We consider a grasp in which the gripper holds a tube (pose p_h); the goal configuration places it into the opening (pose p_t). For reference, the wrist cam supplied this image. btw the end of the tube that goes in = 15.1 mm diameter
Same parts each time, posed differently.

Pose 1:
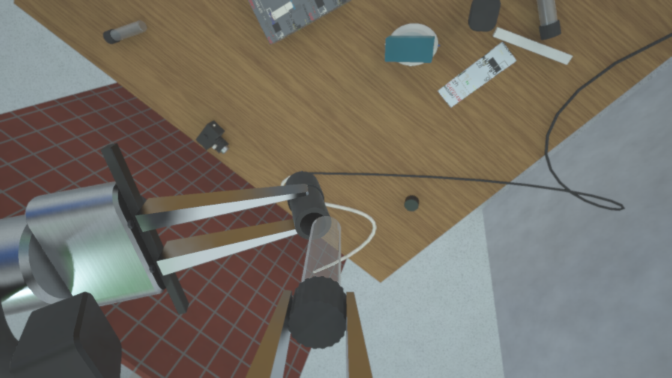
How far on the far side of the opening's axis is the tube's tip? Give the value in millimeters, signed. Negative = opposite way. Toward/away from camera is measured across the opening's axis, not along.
-13.5

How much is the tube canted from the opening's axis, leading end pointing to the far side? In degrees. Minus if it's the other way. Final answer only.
+8.6

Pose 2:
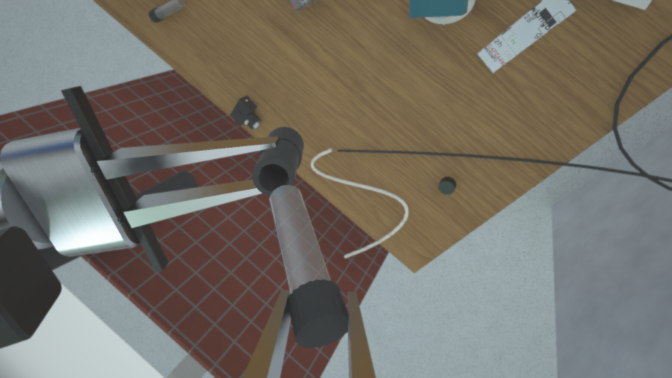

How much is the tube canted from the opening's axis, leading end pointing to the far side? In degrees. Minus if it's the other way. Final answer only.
-8.1

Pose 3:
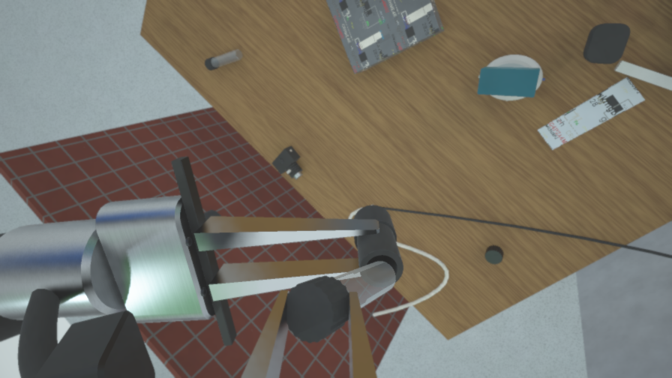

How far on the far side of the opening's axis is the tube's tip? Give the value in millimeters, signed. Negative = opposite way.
+1.5

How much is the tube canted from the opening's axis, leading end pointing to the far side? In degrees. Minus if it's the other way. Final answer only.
+27.7
